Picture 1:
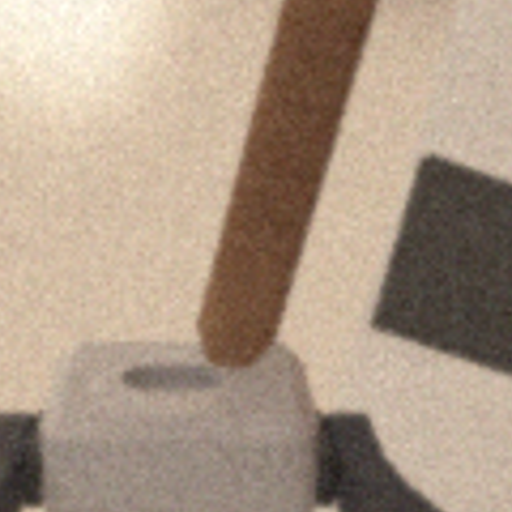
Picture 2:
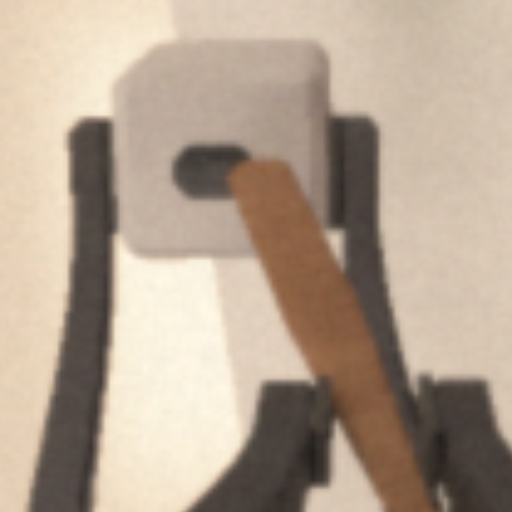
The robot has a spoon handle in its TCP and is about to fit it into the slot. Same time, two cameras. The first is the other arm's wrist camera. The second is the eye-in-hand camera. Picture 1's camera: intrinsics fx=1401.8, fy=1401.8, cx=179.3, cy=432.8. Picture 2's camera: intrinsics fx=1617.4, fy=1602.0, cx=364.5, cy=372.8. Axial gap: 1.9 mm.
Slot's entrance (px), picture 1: [173, 377]
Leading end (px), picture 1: [228, 360]
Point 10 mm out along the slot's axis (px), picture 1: [173, 298]
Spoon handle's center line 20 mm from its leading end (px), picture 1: [269, 214]
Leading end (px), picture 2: [257, 169]
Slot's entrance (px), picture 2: [214, 172]
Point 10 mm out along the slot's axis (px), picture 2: [208, 184]
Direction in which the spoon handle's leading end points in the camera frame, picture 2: [-0.22, -0.47, 0.85]
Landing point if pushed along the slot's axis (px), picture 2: [258, 167]
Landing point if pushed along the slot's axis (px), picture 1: [227, 375]
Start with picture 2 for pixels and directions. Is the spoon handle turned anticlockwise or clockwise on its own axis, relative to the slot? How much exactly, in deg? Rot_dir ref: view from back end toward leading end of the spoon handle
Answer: Anticlockwise, 4 degrees
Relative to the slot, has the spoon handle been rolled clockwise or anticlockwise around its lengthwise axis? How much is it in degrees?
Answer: Anticlockwise, 4 degrees
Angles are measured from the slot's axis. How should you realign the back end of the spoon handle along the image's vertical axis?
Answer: Tilt it up
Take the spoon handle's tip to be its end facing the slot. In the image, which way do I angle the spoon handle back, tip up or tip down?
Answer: Tip down
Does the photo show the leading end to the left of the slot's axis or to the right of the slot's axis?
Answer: Right
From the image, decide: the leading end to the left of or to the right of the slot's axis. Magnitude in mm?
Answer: Right, 6.7 mm
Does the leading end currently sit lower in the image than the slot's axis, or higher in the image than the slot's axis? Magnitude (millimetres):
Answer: Higher, 0.7 mm
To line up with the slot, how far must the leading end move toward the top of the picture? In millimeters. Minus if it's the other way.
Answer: -0.7
